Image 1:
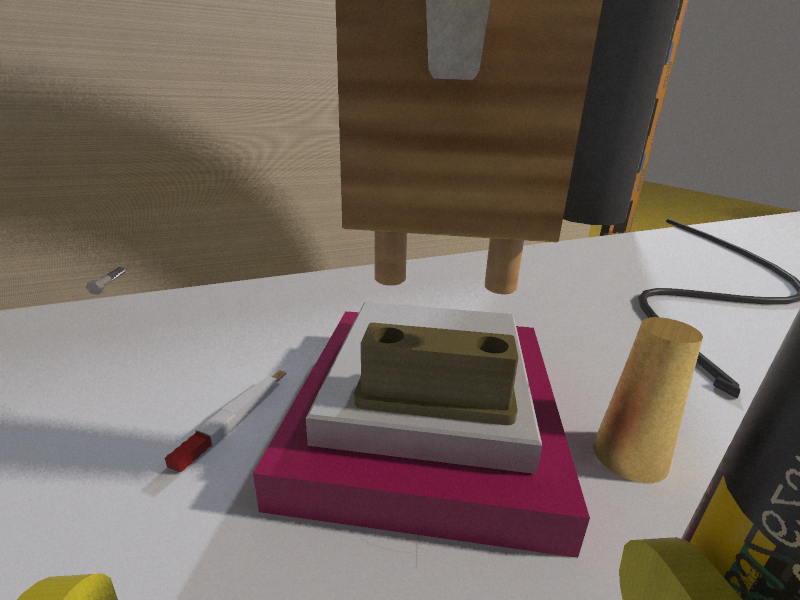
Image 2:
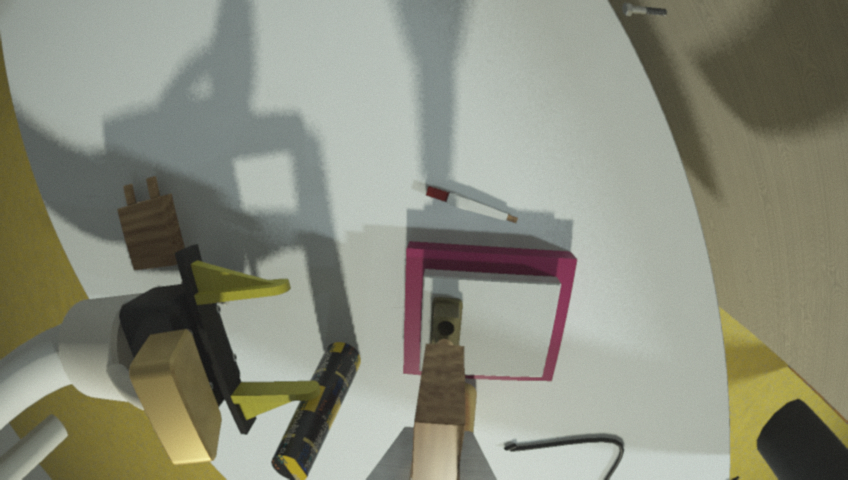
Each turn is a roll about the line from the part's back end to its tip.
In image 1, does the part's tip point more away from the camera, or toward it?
away
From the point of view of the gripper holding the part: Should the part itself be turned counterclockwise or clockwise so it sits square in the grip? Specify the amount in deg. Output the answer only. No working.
0.2° clockwise
